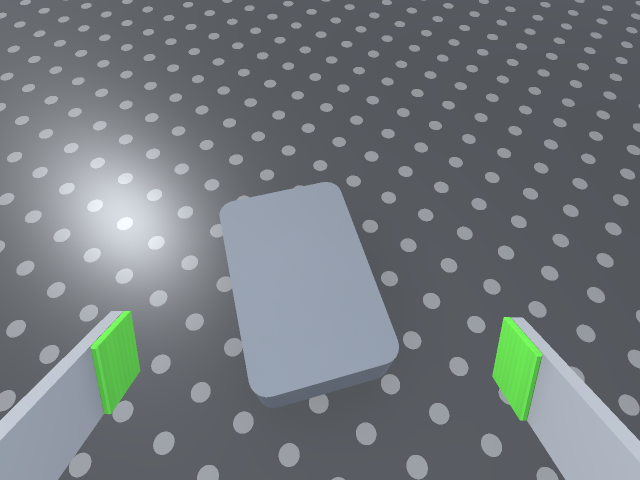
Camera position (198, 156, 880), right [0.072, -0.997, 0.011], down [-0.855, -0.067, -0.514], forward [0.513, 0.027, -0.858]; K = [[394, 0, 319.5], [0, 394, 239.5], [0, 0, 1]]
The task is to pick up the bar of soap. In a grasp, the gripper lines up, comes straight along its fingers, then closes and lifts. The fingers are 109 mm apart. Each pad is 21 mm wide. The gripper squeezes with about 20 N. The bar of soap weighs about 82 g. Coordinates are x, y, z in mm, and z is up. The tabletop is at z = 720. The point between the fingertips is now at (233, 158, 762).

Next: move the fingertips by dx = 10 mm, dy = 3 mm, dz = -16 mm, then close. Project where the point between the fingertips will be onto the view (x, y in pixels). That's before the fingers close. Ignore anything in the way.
(309, 328)

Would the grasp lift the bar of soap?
Yes.

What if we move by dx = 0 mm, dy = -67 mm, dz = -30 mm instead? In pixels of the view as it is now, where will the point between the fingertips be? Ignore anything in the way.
(500, 381)

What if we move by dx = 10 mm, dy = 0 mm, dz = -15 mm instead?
(318, 328)
